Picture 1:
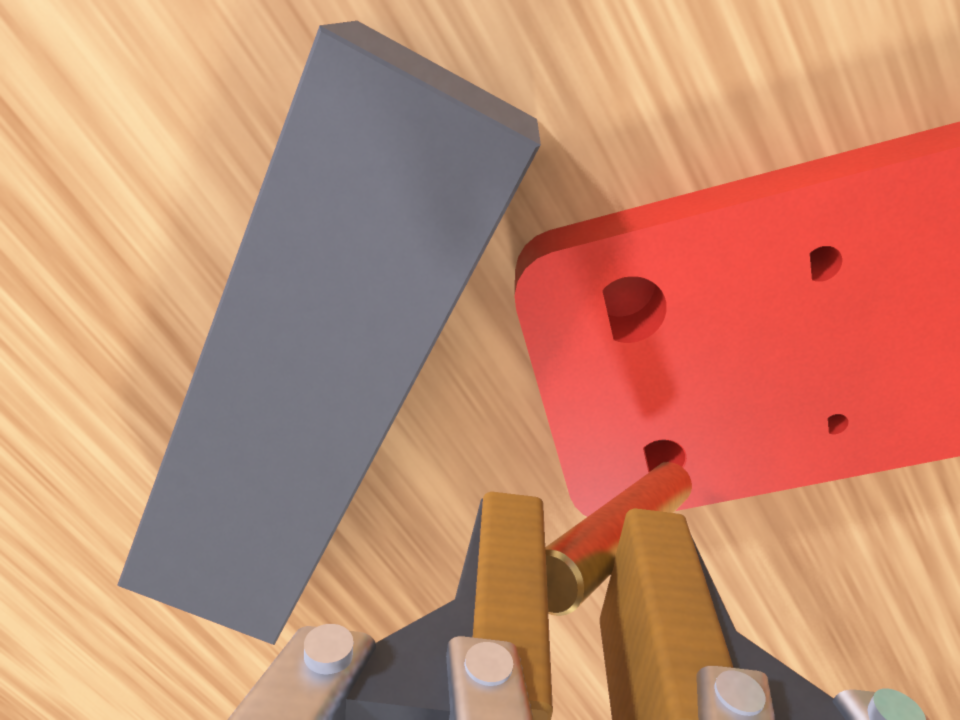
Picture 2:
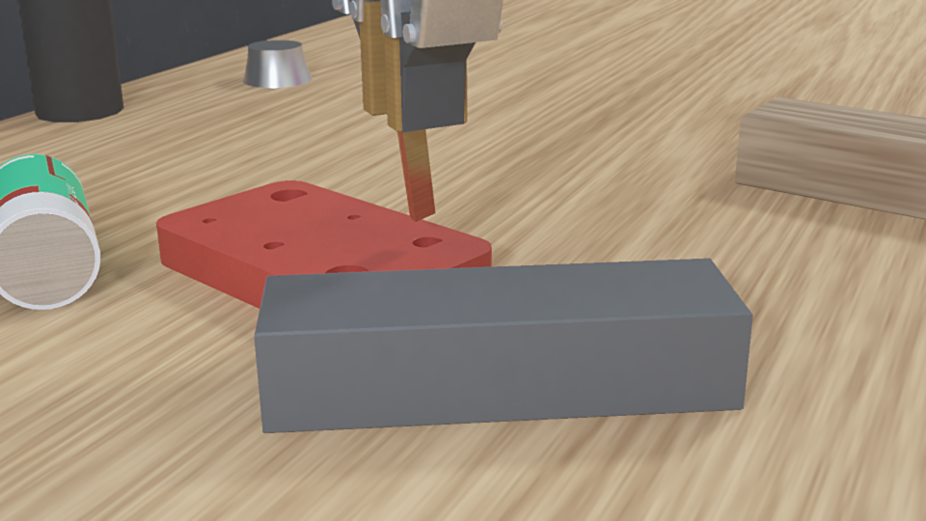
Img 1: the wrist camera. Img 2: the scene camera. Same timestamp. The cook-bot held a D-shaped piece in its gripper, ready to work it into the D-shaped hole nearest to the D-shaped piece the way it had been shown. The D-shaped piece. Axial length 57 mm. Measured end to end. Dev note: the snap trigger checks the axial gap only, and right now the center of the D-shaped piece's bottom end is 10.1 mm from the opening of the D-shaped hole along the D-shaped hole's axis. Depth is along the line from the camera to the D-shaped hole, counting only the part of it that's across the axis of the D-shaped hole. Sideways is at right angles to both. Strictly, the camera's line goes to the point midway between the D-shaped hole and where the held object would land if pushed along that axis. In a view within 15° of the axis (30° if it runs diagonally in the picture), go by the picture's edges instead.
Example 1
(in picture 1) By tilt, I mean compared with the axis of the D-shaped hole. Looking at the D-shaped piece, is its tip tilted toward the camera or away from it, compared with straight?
away

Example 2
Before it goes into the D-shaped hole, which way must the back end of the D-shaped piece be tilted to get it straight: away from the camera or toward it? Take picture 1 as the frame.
The back end must be tilted 29° away from the camera.

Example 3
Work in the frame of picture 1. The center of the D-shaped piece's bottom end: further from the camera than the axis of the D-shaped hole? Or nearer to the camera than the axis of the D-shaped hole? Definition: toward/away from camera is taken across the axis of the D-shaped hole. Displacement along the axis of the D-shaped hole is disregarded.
Nearer

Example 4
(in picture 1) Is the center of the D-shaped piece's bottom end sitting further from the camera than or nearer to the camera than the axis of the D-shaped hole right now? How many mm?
1.5 mm nearer

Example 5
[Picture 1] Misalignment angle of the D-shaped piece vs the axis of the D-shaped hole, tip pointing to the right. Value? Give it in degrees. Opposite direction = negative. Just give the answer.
18

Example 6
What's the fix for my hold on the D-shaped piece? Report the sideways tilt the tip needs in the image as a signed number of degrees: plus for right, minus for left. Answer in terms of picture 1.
-18°

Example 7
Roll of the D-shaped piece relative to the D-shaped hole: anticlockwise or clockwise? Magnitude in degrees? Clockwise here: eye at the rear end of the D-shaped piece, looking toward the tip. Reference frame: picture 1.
22° clockwise

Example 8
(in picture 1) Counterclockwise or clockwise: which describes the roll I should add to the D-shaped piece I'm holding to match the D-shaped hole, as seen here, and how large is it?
Counterclockwise, 22°.

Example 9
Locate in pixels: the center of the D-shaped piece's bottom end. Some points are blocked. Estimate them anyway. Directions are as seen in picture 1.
(670, 483)

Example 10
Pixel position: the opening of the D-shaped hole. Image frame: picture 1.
(661, 459)

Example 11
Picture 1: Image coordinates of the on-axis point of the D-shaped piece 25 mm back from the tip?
(630, 516)

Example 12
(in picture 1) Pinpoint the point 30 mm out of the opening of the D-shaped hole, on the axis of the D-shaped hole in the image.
(693, 561)

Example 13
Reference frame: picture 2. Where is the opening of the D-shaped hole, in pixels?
(427, 241)

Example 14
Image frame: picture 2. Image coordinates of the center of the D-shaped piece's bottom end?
(422, 213)

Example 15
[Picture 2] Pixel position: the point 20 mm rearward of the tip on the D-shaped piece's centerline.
(417, 174)

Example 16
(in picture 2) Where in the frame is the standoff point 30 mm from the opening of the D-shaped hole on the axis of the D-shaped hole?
(425, 151)

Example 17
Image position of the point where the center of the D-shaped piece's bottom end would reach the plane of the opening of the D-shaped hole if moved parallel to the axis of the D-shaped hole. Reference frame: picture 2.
(423, 243)

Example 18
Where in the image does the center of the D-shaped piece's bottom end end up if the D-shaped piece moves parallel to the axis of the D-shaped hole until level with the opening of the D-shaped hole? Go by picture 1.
(661, 453)
